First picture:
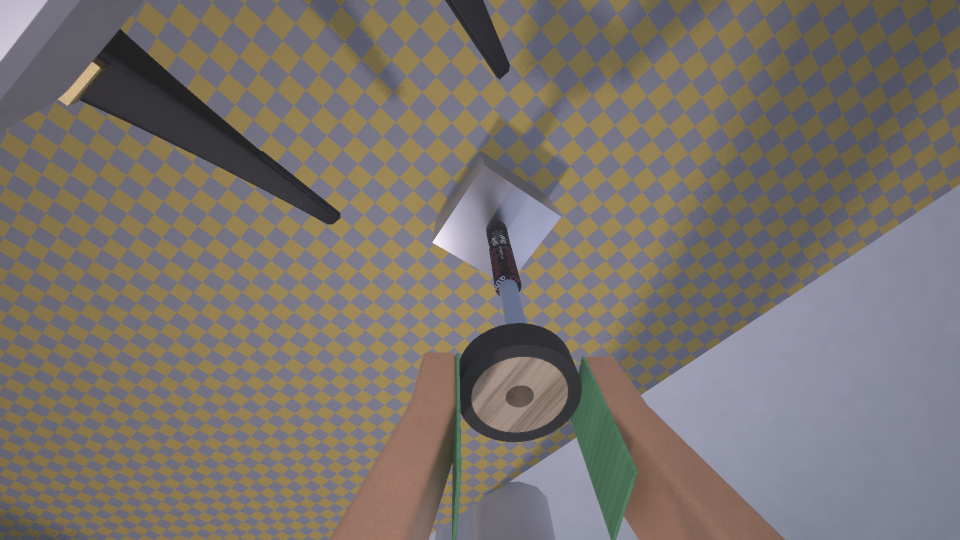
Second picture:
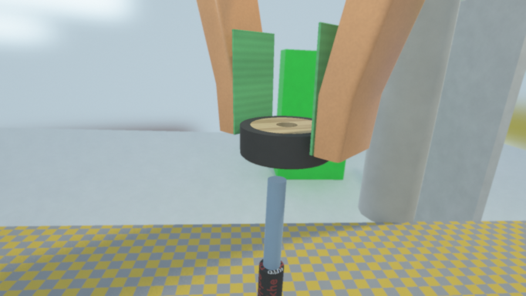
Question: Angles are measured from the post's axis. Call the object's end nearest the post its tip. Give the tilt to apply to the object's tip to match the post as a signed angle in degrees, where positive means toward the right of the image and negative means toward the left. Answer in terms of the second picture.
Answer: -1.6°
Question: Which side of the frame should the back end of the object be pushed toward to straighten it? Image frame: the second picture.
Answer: Right
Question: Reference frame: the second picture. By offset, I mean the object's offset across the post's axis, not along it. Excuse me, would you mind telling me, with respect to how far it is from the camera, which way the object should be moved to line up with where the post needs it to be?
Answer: Farther from the camera
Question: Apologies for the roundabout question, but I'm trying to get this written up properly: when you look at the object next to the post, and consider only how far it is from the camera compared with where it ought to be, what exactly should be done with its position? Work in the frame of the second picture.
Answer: Move it farther from the camera
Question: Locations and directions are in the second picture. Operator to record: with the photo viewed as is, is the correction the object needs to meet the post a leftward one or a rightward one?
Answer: Leftward
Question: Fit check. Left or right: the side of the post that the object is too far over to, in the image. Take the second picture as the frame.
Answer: Right
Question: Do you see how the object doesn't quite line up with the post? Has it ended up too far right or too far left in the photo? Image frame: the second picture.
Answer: It's ended up too far right.
